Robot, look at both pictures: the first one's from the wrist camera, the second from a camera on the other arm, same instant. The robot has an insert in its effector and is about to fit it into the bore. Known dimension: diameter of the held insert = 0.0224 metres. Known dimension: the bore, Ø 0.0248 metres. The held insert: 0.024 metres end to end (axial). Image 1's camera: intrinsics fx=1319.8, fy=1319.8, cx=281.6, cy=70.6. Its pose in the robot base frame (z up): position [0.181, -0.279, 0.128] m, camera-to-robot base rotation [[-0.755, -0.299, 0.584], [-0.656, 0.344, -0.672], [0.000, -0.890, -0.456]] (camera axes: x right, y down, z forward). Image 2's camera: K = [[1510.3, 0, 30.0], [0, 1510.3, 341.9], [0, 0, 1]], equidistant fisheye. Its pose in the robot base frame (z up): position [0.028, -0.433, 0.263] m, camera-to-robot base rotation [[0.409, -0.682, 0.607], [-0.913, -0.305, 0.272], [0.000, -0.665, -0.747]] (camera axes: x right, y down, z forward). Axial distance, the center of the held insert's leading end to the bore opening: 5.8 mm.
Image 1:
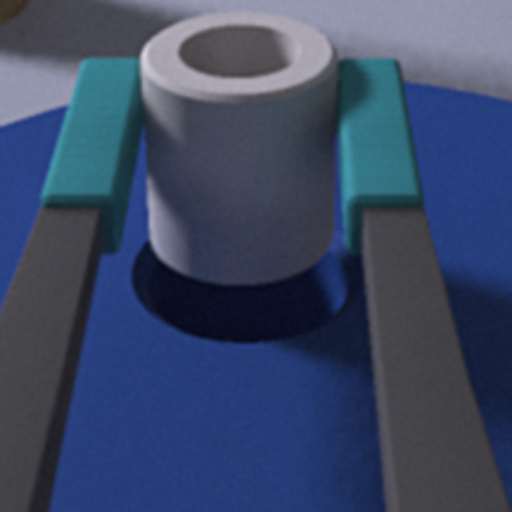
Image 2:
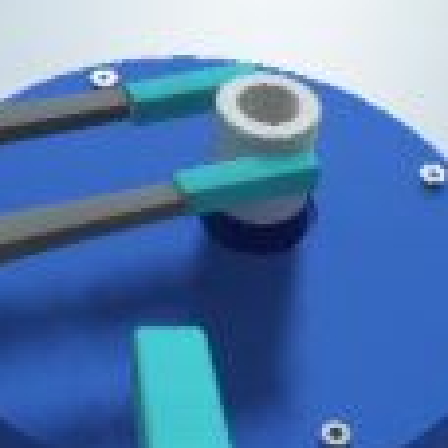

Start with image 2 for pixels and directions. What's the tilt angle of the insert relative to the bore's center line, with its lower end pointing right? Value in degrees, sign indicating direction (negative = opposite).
0
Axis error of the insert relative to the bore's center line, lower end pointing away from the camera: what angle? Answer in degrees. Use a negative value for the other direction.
0
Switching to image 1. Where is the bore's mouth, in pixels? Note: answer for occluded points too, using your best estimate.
(247, 269)
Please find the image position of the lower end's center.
(242, 229)
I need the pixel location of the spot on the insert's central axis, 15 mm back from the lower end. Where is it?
(240, 122)
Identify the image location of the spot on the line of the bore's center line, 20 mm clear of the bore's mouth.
(245, 129)
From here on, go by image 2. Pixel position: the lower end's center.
(257, 188)
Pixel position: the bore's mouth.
(254, 209)
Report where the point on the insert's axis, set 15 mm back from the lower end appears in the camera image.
(264, 137)
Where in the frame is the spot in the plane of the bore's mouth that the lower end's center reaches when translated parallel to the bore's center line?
(254, 207)
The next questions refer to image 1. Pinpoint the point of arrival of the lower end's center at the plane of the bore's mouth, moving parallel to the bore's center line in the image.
(242, 268)
